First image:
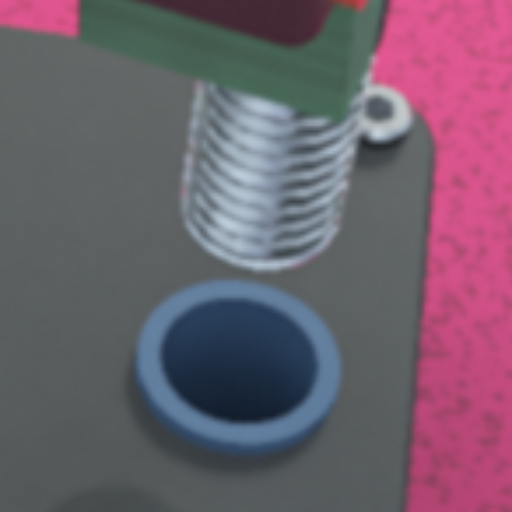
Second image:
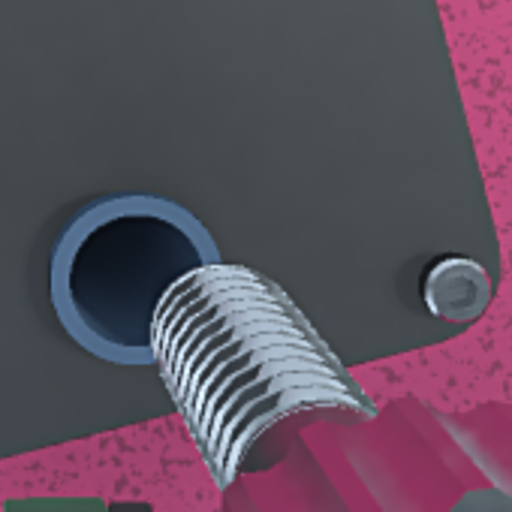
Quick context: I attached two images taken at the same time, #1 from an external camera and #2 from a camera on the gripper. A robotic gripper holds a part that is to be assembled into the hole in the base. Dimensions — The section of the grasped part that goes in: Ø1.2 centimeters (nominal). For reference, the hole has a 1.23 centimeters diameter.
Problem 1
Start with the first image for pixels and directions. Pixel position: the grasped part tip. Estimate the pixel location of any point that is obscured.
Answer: [259, 211]
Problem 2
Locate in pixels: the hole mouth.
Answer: [239, 360]
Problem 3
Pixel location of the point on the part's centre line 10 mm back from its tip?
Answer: [275, 124]
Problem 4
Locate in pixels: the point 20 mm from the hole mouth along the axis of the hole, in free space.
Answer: [274, 193]
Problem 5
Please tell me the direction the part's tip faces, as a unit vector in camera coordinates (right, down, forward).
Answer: [0.00, 0.58, 0.82]
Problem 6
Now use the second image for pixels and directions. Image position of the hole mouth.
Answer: [137, 280]
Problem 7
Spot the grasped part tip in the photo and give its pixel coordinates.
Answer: [221, 331]
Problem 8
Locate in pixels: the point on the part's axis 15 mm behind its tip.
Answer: [283, 428]
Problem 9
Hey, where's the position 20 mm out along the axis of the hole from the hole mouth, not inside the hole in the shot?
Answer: [203, 391]
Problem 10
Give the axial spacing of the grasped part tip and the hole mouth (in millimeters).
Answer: 13
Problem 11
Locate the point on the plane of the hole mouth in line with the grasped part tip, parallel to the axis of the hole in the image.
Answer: [175, 264]
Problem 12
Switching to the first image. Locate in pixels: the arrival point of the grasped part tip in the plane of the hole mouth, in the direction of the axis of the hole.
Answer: [236, 321]
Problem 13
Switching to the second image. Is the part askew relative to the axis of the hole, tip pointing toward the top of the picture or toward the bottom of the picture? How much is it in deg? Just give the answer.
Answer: 1° down
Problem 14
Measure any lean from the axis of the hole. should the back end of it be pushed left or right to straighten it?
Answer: right
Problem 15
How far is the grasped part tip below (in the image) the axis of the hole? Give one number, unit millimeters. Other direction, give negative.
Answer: -2
